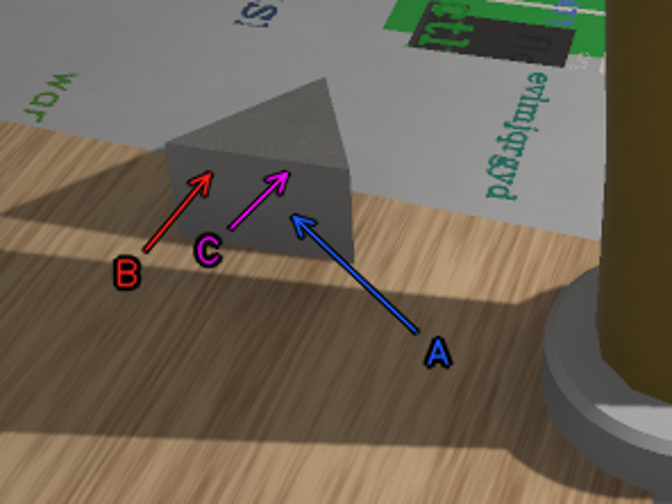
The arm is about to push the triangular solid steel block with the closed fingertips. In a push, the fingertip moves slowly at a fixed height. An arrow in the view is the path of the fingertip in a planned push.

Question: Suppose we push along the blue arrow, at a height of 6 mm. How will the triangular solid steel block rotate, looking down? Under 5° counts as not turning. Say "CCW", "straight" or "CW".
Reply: CCW
